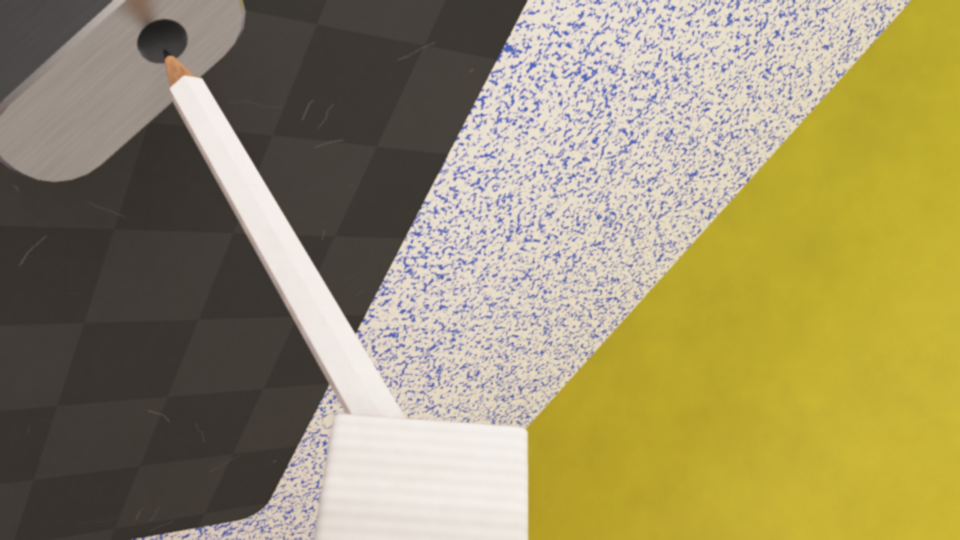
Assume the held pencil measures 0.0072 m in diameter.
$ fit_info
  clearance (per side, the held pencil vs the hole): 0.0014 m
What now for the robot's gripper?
It's lined up and straight, so slide it straight in.
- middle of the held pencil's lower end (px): [164, 50]
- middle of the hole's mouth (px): [162, 41]
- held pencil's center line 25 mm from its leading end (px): [206, 123]
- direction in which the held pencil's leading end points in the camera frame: [-0.49, -0.66, 0.57]
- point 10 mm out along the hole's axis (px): [178, 68]
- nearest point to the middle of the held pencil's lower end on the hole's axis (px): [167, 50]
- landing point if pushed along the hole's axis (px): [159, 42]
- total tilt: 0°
